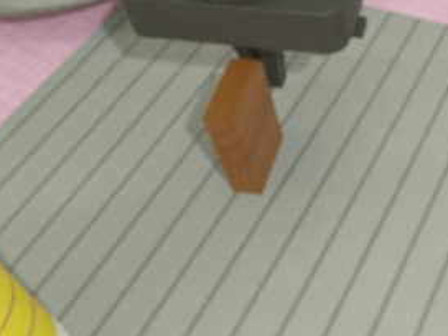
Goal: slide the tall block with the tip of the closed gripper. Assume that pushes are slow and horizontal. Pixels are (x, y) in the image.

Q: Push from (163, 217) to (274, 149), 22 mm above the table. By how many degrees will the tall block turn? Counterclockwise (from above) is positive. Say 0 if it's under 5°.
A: 33
